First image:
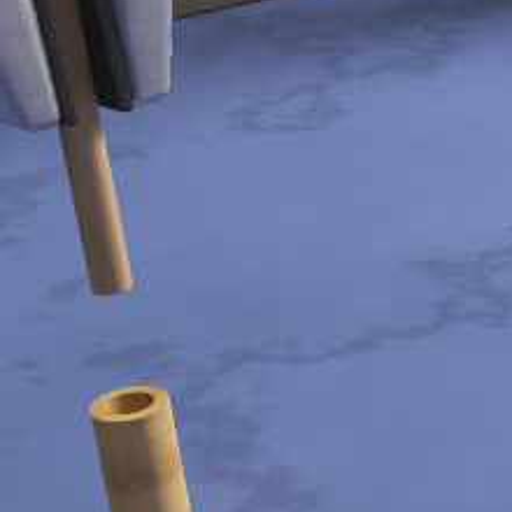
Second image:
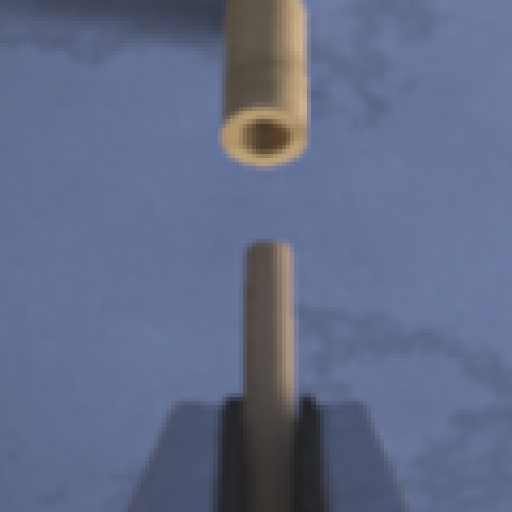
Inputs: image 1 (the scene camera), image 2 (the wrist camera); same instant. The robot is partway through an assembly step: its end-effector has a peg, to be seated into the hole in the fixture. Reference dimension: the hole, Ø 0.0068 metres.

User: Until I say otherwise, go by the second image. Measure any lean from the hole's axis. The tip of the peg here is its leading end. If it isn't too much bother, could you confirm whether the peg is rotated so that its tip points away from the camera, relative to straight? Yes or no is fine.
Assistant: Yes
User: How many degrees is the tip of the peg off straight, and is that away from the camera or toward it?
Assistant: 2°, away from the camera
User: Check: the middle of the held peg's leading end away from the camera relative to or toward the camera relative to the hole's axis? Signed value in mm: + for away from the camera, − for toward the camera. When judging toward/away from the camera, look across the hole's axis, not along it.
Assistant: 0.8
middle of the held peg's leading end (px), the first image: (112, 287)
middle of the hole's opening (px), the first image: (129, 403)
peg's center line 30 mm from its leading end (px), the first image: (68, 70)
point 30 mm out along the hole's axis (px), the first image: (89, 198)
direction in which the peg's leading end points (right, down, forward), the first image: [0.08, 0.93, 0.37]
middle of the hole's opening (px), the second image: (264, 137)
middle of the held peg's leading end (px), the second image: (268, 254)
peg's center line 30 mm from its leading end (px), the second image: (269, 482)
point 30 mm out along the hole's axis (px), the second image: (263, 343)
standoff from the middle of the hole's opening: 17.4 mm
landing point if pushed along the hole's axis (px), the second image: (268, 142)
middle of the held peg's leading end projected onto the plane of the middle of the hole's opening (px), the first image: (134, 404)
